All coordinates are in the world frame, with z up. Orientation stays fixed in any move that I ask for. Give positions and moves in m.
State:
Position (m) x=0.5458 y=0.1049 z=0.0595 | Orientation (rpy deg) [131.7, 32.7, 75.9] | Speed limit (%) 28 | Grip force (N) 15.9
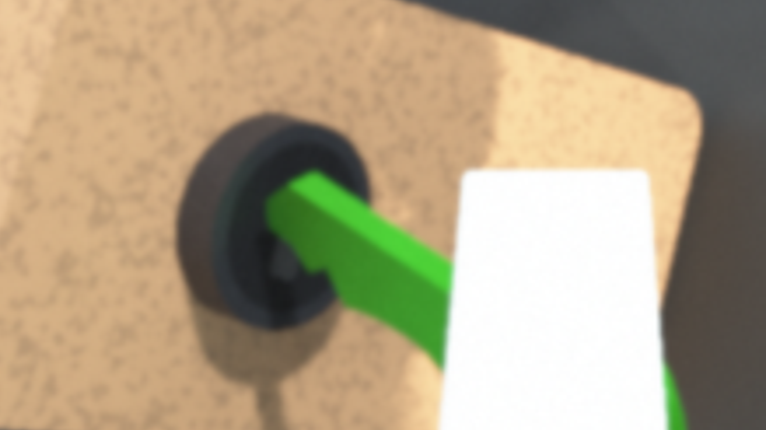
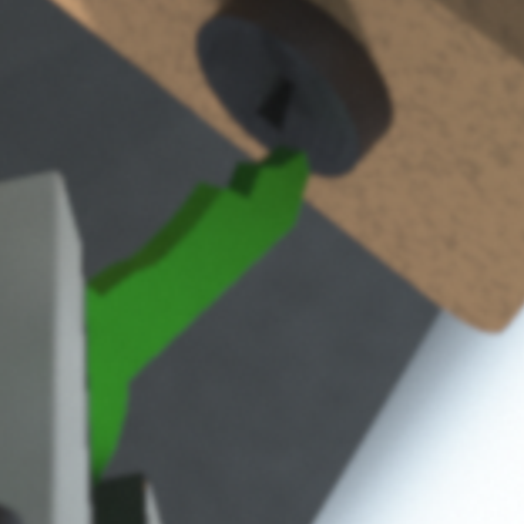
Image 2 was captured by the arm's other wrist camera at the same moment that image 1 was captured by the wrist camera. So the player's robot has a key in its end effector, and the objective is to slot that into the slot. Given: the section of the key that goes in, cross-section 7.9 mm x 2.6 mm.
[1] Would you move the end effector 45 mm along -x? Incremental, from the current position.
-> x=-0.0450 y=0.0000 z=0.0000
